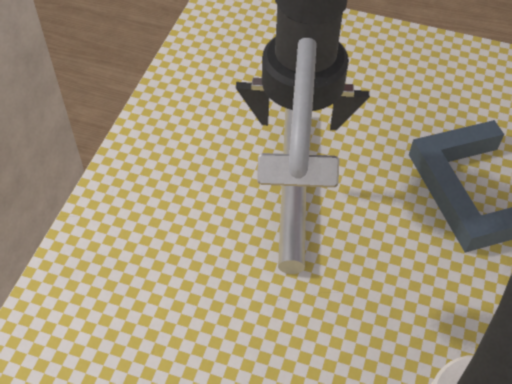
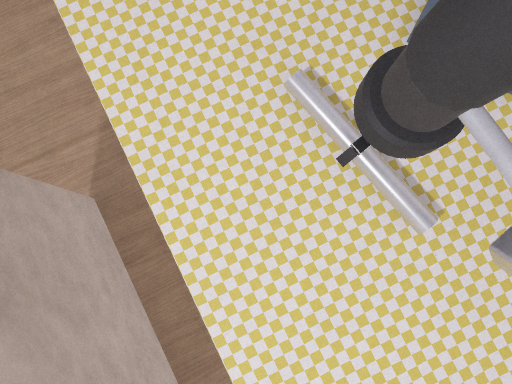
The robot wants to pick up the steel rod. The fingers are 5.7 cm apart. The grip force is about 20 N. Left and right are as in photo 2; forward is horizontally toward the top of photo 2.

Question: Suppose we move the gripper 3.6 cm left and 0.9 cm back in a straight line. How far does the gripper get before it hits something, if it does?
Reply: All the way
